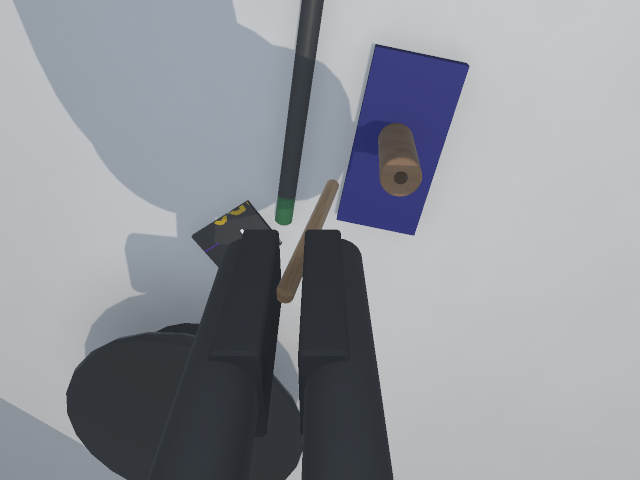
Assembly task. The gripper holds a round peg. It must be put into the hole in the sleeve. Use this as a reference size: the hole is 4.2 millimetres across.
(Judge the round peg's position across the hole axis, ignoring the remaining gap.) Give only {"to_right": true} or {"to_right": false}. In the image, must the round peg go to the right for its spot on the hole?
{"to_right": true}
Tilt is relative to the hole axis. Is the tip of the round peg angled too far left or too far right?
Too far right
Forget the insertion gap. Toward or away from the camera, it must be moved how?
Toward the camera
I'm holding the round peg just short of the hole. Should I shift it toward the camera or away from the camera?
I should shift it toward the camera.
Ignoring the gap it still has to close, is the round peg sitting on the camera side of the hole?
No
